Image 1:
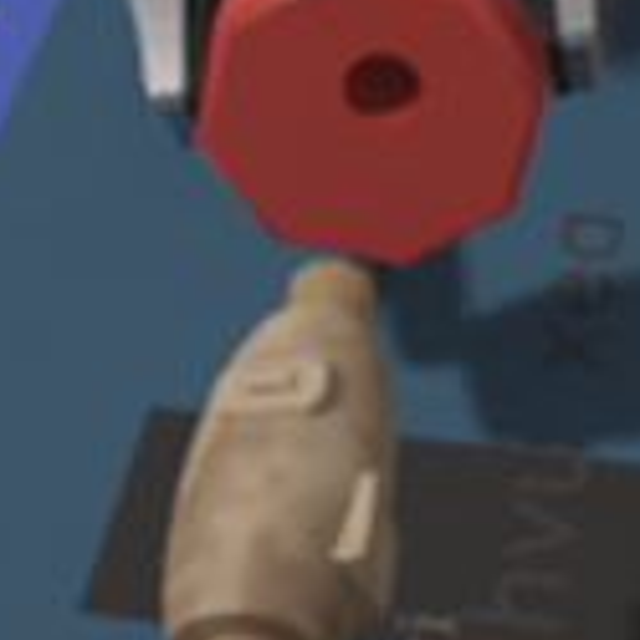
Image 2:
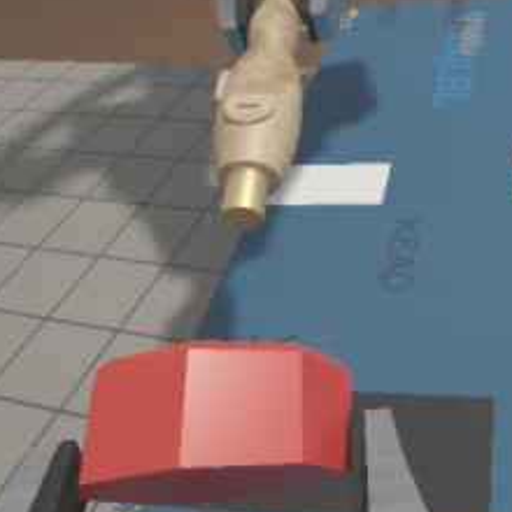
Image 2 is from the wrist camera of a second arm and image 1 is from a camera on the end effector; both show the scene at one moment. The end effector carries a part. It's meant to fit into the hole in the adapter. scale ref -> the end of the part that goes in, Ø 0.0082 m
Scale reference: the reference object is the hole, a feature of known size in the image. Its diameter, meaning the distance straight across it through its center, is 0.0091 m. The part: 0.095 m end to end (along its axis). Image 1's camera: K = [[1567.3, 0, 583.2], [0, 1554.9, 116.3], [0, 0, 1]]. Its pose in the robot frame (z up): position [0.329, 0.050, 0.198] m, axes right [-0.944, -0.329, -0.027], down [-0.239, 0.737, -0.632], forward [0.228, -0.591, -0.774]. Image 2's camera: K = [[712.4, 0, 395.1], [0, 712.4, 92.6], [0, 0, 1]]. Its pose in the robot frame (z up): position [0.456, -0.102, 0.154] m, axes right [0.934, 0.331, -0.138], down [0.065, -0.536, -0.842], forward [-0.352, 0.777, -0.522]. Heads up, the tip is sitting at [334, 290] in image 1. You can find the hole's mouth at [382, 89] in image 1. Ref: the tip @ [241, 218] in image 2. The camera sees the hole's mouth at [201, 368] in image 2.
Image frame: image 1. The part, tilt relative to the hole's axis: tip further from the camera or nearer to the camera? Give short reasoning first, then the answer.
If it were straight, the part would be seen about 34° from end-on
It's seen about 44° from end-on
Its tail end leans 44 - 34 = 10° further from the camera, so its tip points nearer to the camera
Answer: Nearer

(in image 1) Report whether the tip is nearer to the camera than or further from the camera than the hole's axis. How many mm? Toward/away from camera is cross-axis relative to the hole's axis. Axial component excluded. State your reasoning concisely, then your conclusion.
Image 1: tip at [334, 290], hole at [382, 89]
Image 2: tip at [241, 218], hole at [201, 368]
Let g be the gap along the axis, d the offset away from image 1's camera, and s the offset to the right in image 1
s ≈ -0.6 mm
In image 1 it looks 20.5 mm out along the axis: 0.44 g + 0.9 d = 20.5
In image 2 it looks 26.2 mm out along the axis: 0.97 g - 0.2 d - 0.15 s = 26.2
Solving: g = 28.7 mm, d = 8.7 mm
Answer: 8.7 mm further
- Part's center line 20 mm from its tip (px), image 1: [298, 444]
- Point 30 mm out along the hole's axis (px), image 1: [354, 224]
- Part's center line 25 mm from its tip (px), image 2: [258, 120]
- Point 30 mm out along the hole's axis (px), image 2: [212, 195]
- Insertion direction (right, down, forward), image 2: [0.09, 0.82, -0.57]
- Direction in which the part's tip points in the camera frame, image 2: [0.00, 0.72, -0.70]
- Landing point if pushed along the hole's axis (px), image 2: [235, 378]
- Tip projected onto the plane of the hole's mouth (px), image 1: [363, 154]

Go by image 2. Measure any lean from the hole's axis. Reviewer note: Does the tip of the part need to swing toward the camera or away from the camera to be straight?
The tip needs to swing 8° away from the camera.

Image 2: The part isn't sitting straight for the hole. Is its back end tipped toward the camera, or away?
Away
